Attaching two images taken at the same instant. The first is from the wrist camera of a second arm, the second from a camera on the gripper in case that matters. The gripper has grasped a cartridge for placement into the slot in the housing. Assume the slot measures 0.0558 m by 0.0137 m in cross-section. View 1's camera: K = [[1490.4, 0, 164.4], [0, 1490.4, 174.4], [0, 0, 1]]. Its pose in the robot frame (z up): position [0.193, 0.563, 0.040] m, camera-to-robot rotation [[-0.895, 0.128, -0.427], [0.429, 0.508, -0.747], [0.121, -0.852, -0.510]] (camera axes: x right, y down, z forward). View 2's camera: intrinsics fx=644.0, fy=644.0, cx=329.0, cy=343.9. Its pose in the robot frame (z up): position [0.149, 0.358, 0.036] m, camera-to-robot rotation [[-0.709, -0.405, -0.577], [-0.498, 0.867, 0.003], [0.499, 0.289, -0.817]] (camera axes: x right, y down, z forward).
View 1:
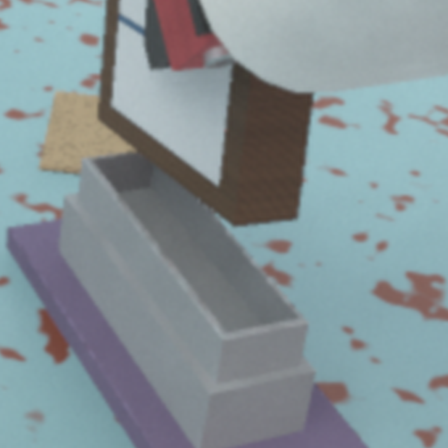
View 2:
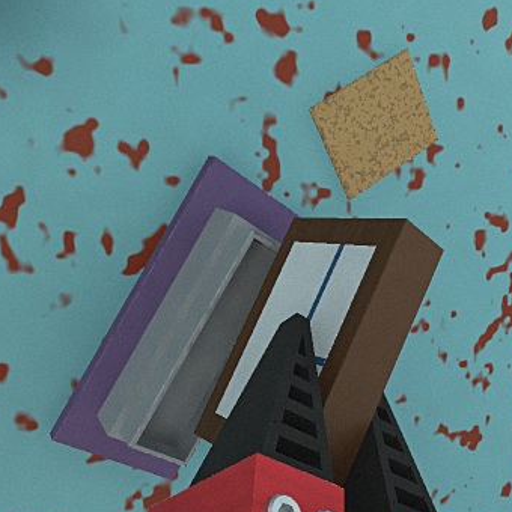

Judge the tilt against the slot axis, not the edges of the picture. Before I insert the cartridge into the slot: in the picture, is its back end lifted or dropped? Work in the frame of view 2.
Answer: Lifted

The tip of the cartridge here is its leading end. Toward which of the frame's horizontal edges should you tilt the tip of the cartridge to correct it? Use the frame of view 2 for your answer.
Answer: Toward the top edge

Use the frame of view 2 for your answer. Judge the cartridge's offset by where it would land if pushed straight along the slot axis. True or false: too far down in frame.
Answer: False

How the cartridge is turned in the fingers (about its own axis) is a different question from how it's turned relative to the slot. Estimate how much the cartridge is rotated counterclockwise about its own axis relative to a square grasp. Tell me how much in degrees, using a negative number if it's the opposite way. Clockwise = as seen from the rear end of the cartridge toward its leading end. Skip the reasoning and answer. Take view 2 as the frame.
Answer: 1

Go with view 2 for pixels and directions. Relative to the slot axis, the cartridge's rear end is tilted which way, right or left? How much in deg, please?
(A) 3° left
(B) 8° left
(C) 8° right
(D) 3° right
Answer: C
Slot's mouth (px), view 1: (188, 233)
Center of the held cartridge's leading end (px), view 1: (190, 166)
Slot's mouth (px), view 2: (218, 352)
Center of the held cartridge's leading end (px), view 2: (264, 333)
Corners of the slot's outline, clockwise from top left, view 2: (254, 237), (297, 265), (184, 461), (135, 444)
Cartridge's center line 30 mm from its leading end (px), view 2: (345, 355)
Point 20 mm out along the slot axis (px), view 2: (251, 380)
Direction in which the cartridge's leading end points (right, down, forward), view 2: [-0.61, -0.16, 0.78]
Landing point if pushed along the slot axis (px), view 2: (251, 325)
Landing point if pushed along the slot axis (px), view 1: (184, 202)
